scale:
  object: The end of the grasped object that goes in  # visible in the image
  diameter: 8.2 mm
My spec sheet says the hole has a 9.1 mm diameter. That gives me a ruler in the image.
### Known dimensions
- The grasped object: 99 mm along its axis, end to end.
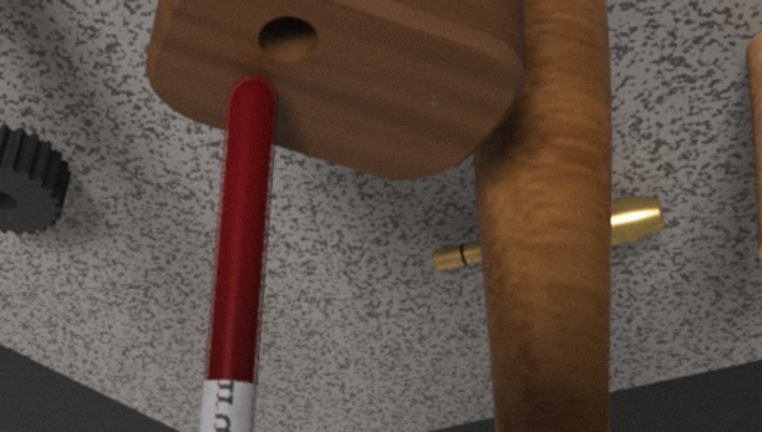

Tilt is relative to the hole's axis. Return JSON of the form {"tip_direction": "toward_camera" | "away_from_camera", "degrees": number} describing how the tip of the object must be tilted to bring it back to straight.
{"tip_direction": "away_from_camera", "degrees": 20}
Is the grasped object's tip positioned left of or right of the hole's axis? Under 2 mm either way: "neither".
Left
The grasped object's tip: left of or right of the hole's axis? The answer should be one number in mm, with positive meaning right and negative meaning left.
-4
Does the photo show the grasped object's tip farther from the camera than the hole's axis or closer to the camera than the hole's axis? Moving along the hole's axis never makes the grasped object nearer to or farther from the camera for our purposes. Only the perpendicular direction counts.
Farther
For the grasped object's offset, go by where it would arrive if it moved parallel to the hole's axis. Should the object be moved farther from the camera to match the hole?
No
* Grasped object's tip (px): (254, 77)
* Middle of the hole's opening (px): (288, 39)
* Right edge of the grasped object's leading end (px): (266, 77)
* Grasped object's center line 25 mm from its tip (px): (242, 229)
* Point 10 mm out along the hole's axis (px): (282, 89)
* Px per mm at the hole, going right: 6.6
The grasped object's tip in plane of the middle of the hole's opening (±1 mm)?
Yes
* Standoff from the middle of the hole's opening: 0 mm
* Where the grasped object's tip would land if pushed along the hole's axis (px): (254, 75)
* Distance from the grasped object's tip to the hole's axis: 9 mm
